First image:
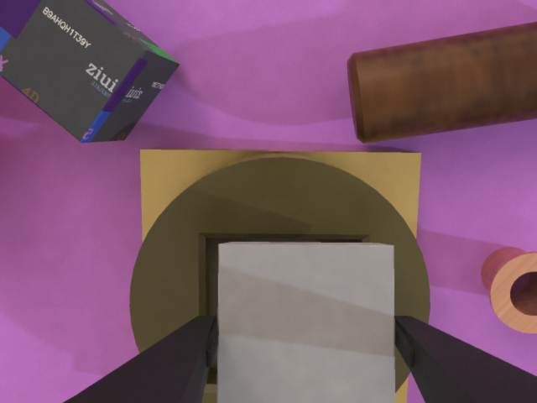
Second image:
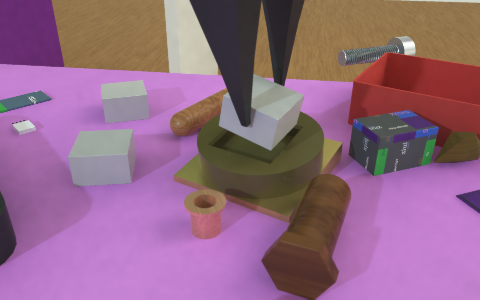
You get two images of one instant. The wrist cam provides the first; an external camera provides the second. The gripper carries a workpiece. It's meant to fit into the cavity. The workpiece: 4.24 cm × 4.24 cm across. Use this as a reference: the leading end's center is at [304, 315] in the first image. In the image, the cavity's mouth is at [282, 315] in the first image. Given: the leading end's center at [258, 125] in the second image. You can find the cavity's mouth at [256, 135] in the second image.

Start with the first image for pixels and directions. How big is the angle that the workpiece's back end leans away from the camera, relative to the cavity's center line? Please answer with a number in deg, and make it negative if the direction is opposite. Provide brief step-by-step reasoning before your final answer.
If it were straight, the workpiece would be seen about 22° from end-on
It's seen about 10° from end-on
Its back end leans 22 - 10 = 12° closer to the camera, so its leading end points farther from the camera
So: -12
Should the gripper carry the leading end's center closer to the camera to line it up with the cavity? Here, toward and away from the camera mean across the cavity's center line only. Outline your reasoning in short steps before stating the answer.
The first image: leading end at [304, 315], cavity at [282, 315]
The second image: leading end at [258, 125], cavity at [256, 135]
Let g be the gap along the axis, d the offset away from the first image's camera, and s the offset to the right in the first image
s ≈ 6.5 mm
In the first image it looks 0.3 mm out along the axis: 0.37 g + 0.93 d - 0.05 s = 0.3
In the second image it looks 7.4 mm out along the axis: 0.84 g + 0.21 d - 0.5 s = 7.4
Solving: g = 13.9 mm, d = -4.9 mm
So: No
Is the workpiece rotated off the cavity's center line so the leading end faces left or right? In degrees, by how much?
Right, 2°
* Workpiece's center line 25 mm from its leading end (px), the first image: [305, 332]
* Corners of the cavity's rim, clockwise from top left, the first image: [204, 239], [363, 240], [357, 389], [205, 387]
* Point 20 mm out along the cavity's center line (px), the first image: [284, 342]
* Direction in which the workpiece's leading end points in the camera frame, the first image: [0.06, 0.06, 1.00]
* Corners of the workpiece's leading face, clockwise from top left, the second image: [218, 126], [248, 103], [296, 124], [270, 151]
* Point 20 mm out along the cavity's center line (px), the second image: [255, 113]
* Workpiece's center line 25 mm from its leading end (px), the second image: [265, 96]
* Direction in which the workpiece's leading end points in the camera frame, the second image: [-0.15, 0.78, 0.61]
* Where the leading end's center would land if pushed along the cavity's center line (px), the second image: [259, 141]
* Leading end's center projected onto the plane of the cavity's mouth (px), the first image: [301, 298]
